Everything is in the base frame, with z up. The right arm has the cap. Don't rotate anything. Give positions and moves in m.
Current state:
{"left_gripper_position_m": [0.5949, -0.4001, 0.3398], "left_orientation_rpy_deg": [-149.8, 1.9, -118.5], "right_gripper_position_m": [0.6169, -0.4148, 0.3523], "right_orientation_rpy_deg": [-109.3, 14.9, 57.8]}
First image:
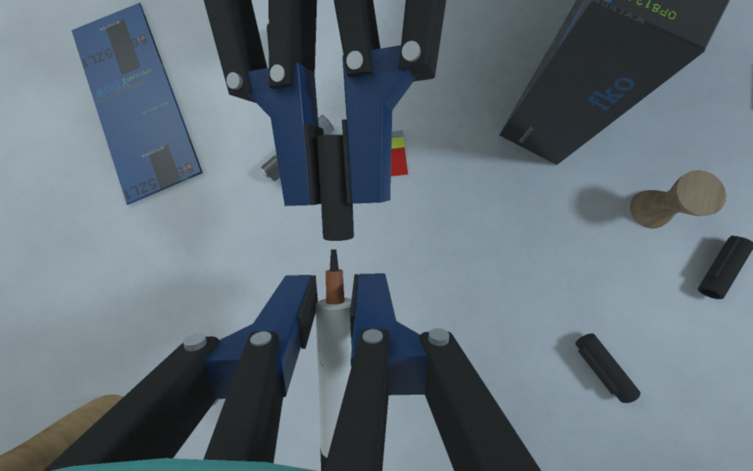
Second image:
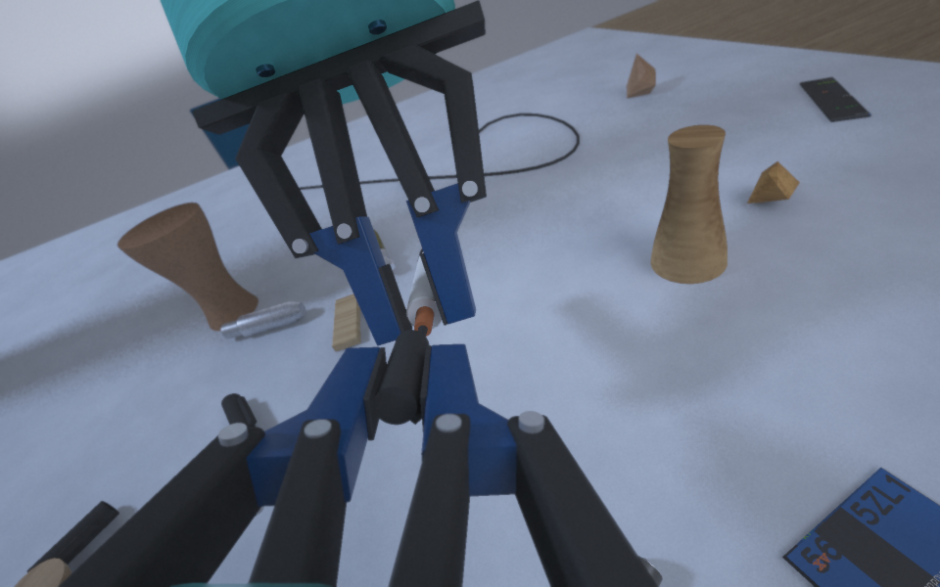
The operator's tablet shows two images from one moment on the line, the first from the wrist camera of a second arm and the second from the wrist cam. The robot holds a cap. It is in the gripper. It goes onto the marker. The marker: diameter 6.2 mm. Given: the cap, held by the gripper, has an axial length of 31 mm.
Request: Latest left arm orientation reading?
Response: [-149.8, 1.9, -118.5]

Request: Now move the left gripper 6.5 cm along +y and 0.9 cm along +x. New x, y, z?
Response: [0.6039, -0.3351, 0.3398]
